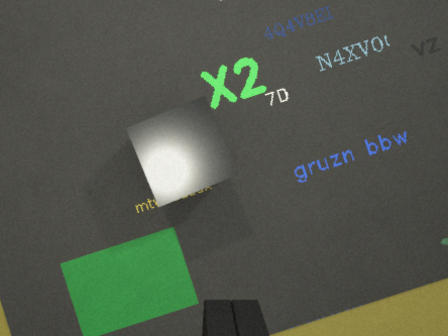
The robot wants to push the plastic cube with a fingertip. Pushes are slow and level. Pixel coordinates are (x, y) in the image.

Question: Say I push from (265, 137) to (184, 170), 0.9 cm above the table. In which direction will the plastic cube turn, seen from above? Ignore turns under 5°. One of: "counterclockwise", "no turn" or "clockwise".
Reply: clockwise
